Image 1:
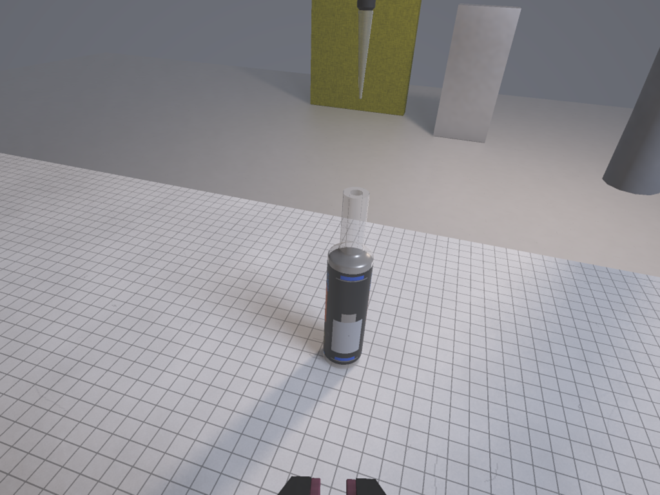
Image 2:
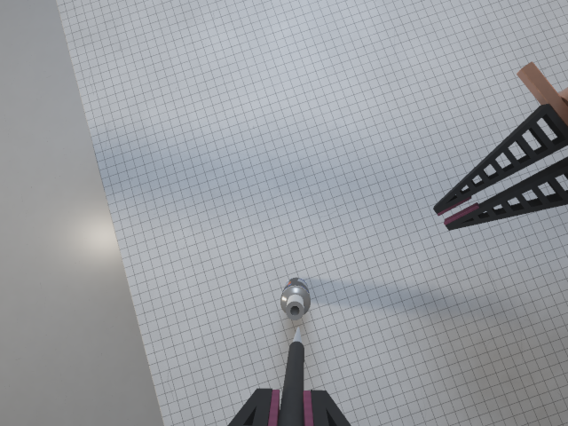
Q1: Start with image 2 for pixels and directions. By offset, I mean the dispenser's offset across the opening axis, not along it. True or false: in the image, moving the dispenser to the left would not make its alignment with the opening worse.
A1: True
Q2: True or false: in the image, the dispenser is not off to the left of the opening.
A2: True
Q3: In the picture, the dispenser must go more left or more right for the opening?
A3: More left
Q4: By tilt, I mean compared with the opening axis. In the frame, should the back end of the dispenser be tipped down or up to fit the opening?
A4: up
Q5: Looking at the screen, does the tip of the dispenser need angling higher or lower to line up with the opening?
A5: Lower
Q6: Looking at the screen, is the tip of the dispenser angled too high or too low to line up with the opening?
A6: Too high
